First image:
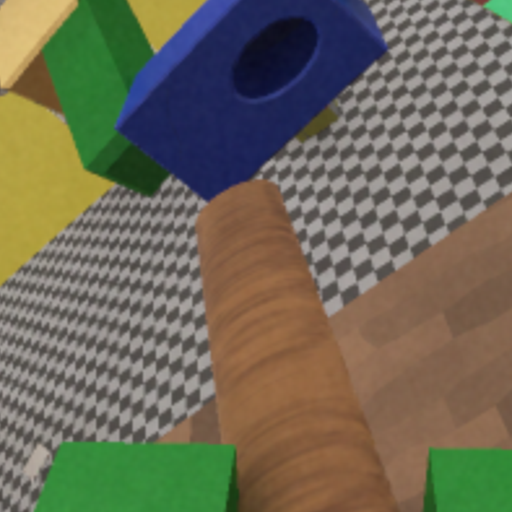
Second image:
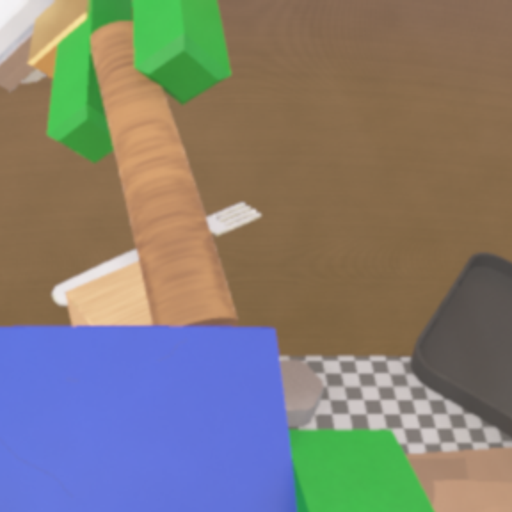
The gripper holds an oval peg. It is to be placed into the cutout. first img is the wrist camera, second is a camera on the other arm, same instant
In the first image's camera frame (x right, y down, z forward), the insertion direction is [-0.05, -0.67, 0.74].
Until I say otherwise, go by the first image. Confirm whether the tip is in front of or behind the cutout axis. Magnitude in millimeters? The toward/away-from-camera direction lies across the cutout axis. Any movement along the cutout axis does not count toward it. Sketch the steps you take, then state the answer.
The first image: tip at [236, 208], cutout at [275, 59]
The second image: tip at [197, 333], cutout at [78, 366]
Let g be the gap along the axis, d the offset away from the first image's camera, and s the offset to the right in the first image
s ≈ -4.6 mm
In the first image it looks 19.2 mm out along the axis: 0.28 g + 0.96 d + 0.06 s = 19.2
In the second image it looks 5.5 mm out along the axis: 0.87 g - 0.3 d - 0.4 s = 5.5
Solving: g = 10.2 mm, d = 17.3 mm
Final answer: behind, 17.3 mm
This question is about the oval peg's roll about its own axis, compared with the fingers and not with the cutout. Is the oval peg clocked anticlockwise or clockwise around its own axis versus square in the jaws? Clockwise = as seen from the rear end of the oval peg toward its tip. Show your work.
Across its tip, its midline runs from [197, 231] to [276, 186]
Square in the fingers, that would run from [191, 212] to [282, 205]
So it's rolled about 28° anticlockwise
Final answer: anticlockwise
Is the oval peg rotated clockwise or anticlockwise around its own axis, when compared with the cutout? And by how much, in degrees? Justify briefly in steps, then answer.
Across its tip, its midline runs from [197, 231] to [276, 186]
Matched to the cutout, that would run from [206, 241] to [267, 176]
So it's rolled about 18° clockwise
Final answer: clockwise, 18°
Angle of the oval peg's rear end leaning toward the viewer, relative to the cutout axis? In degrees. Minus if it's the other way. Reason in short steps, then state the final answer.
Tip at [236, 208]
50 mm back along its center line: [288, 419]
If it were straight, that would be at [224, 468]
The difference has a component of 45.6 px toward the viewer
At about 9.06 px/mm, that's 45.6 / 9.06 = 5.0 mm
Its rear end leans asin(5.0 / 50) = 6° that way, so its tip points away from the viewer
Final answer: 6
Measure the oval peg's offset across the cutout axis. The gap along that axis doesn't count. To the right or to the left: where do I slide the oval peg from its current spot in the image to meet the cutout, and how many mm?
To the right, 4.6 mm
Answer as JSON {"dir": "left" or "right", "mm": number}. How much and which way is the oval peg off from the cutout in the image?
{"dir": "left", "mm": 4.6}
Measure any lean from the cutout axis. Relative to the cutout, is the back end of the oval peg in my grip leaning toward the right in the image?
Yes
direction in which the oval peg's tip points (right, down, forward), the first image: [-0.16, -0.58, 0.80]
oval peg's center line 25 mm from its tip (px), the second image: [164, 209]
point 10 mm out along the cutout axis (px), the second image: [81, 300]
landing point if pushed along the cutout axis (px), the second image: [201, 397]
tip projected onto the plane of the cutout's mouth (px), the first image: [238, 177]
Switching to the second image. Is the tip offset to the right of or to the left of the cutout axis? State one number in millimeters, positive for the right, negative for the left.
15.6
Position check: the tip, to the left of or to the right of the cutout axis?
right
